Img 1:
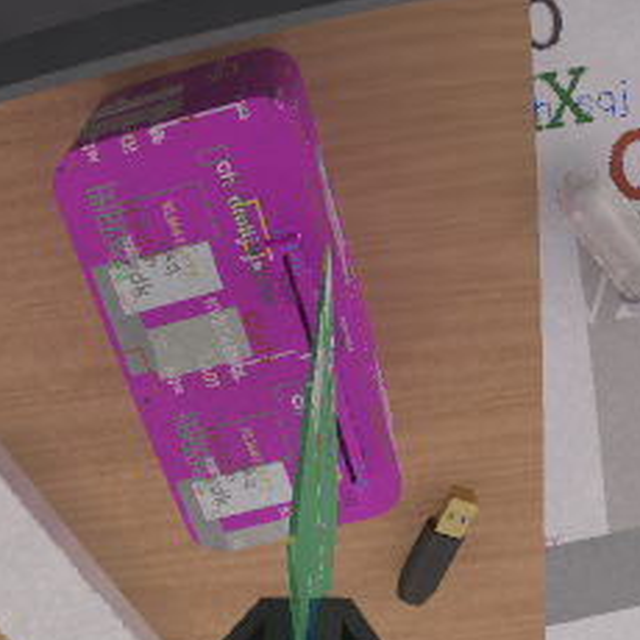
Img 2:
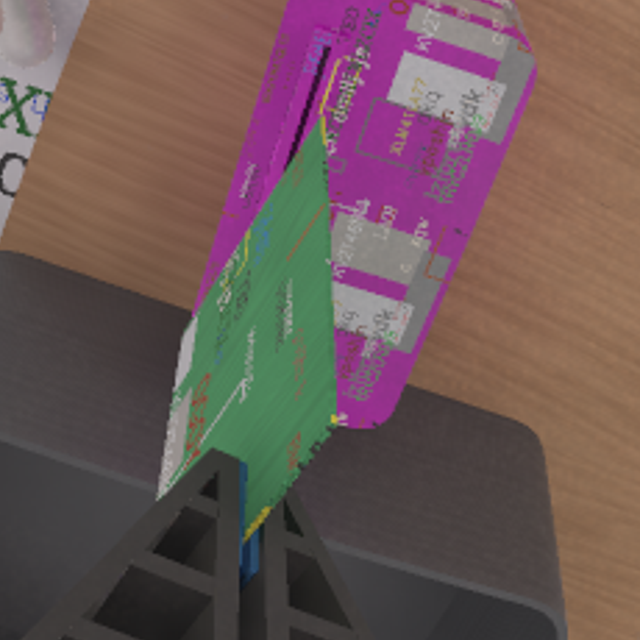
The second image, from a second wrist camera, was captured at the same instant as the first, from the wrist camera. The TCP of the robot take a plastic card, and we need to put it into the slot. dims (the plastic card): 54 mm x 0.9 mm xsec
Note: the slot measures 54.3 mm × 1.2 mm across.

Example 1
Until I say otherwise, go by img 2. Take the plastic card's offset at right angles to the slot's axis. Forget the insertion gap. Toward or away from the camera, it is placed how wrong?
Too far away from the camera
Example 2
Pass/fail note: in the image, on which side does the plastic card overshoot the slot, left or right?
Left
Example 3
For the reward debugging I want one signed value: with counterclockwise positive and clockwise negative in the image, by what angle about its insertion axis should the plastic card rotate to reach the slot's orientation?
13°
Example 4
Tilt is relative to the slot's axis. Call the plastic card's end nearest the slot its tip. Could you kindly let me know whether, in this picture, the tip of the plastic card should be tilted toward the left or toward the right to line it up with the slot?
The tip should be tilted toward the right.
